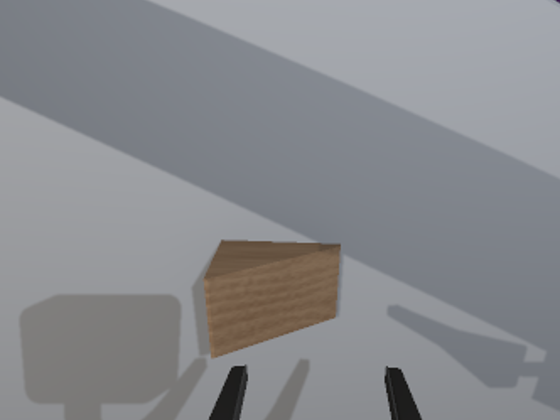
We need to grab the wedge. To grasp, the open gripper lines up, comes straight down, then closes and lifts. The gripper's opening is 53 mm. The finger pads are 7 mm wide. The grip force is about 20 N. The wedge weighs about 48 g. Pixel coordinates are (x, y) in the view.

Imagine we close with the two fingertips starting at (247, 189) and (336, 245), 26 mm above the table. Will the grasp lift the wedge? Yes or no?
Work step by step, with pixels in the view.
Way in: clear.
Between the pads: nothing. They close 28 mm to the side of it.
Answer: No
